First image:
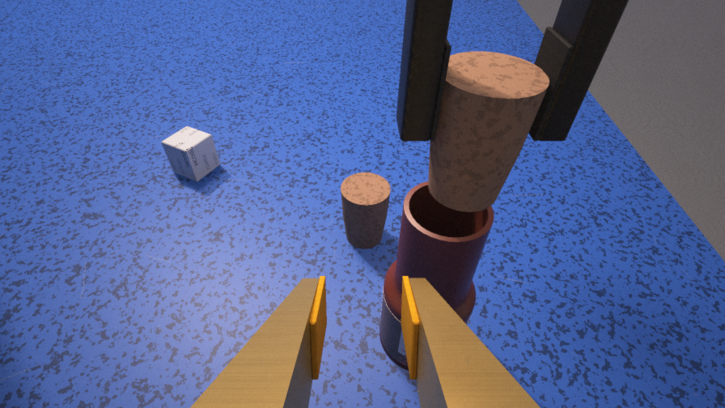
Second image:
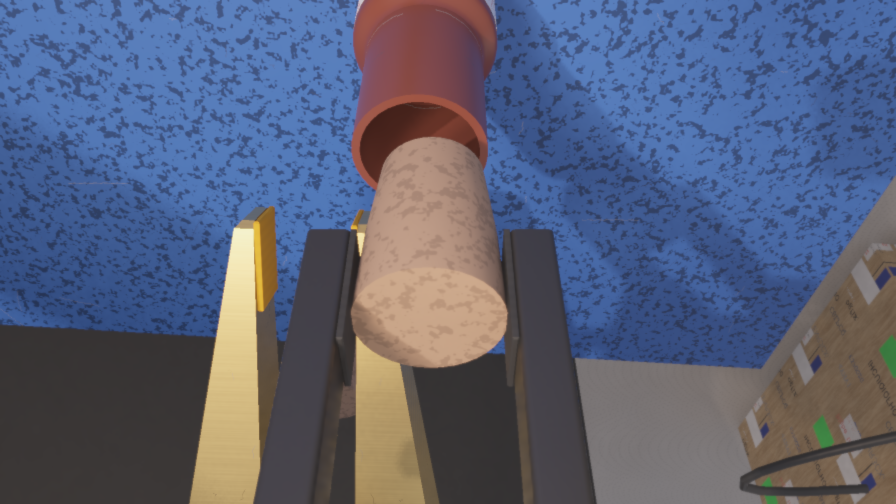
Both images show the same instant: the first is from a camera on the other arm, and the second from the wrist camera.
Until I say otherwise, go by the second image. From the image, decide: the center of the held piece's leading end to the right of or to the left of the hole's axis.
Right
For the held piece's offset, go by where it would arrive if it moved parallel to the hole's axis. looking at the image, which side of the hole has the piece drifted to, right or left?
right
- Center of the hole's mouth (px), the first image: (448, 208)
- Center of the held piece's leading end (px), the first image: (462, 188)
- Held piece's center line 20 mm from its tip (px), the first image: (476, 133)
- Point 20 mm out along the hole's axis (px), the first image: (459, 158)
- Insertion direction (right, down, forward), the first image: [-0.02, 0.73, 0.68]
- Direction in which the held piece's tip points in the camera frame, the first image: [-0.02, 0.73, 0.68]
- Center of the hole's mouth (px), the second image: (419, 153)
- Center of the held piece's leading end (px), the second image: (432, 179)
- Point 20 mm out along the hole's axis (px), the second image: (416, 216)
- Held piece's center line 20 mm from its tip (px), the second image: (431, 248)
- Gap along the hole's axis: 0.86 cm
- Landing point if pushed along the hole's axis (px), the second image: (433, 153)
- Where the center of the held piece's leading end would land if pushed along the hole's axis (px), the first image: (457, 208)
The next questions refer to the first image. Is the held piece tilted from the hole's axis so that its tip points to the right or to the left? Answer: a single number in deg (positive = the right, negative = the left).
-0.1
